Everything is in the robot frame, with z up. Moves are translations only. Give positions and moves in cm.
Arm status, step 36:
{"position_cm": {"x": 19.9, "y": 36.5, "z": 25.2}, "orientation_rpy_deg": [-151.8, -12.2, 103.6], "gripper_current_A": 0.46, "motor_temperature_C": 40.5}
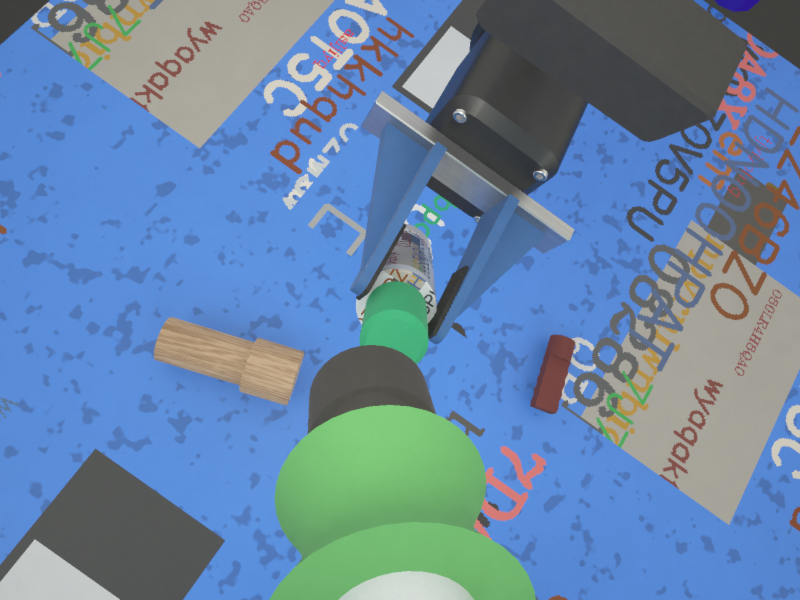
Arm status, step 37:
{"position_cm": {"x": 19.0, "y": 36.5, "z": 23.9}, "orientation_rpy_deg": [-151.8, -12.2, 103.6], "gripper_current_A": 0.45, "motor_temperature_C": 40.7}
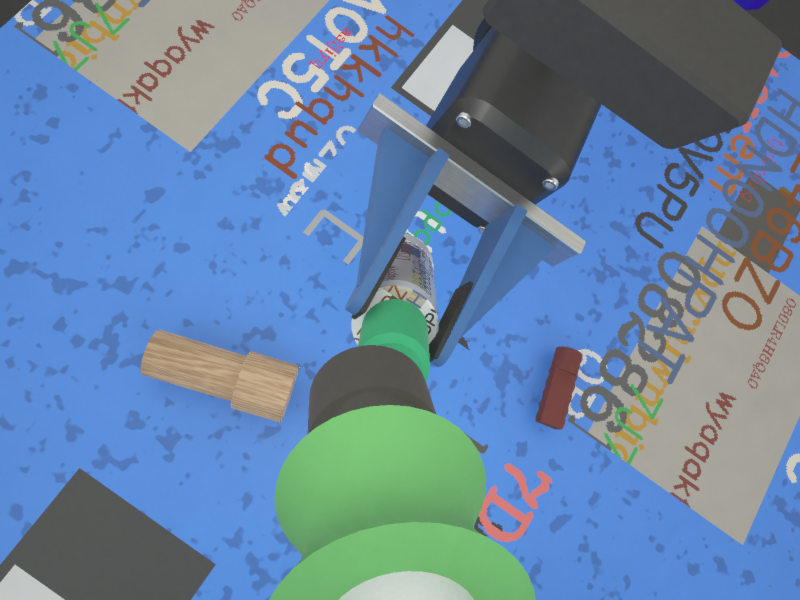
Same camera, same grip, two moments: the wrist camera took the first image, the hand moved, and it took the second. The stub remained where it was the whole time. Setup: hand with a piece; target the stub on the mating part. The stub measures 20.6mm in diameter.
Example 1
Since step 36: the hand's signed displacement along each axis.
{"x": -0.9, "y": 0.0, "z": -1.3}
